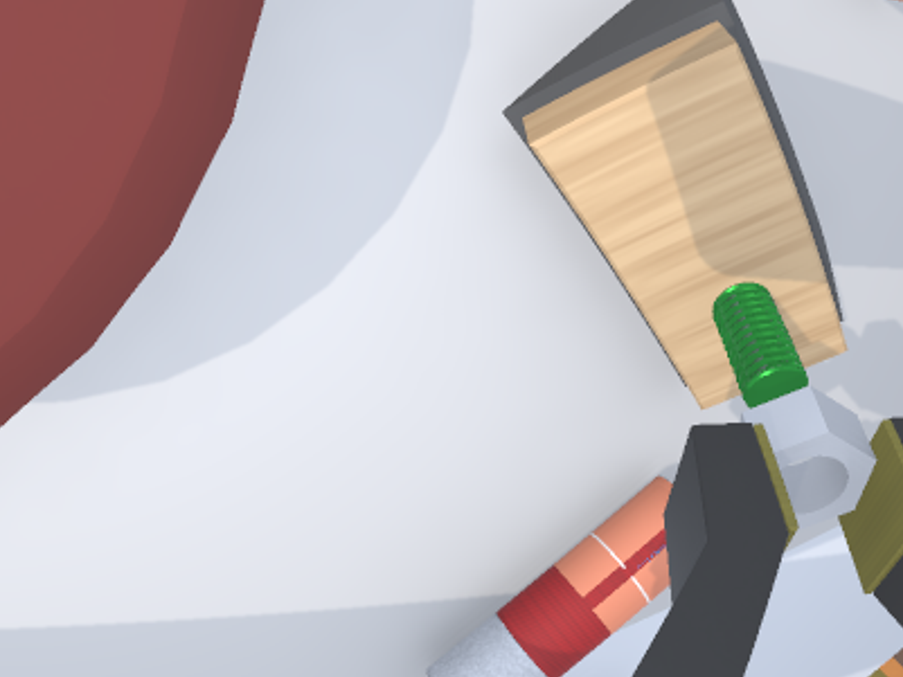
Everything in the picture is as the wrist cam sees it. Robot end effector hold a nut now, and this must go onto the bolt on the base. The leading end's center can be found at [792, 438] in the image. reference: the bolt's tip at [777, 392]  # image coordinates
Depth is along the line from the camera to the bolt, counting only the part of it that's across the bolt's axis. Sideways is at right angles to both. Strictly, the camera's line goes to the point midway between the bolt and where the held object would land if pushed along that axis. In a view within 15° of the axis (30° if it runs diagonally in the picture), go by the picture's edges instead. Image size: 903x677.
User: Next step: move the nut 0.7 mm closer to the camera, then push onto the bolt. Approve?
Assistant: Not yet. That move goes the wrong way. Swing the nut's tail end 9° farther from the camera, pivoting on its leading end. Shift the nut 0.7 mm farther from the camera. Then guide it straight on.
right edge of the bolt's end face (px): [808, 379]
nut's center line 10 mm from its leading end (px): [808, 485]
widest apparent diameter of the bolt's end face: 67 px
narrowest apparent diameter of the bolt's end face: 41 px
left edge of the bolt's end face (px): [745, 404]
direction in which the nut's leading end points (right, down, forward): [0.04, -0.74, 0.67]
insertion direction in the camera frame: [-0.05, -0.82, 0.56]
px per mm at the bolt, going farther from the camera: 3.6
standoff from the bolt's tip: 9.9 mm
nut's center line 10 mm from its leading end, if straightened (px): [811, 490]
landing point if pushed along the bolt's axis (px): [774, 390]
